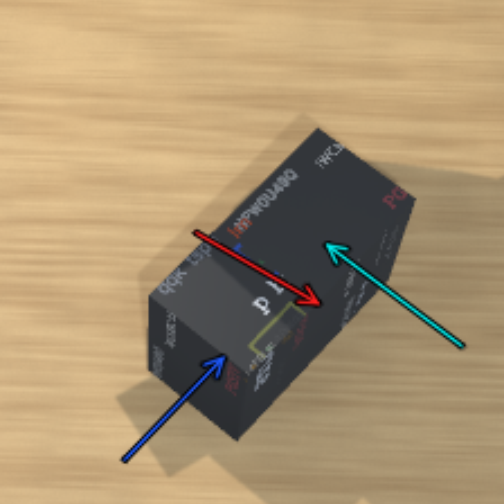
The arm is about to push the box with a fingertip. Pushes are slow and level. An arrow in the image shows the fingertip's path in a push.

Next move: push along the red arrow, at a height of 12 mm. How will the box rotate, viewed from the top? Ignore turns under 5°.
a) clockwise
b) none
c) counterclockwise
a
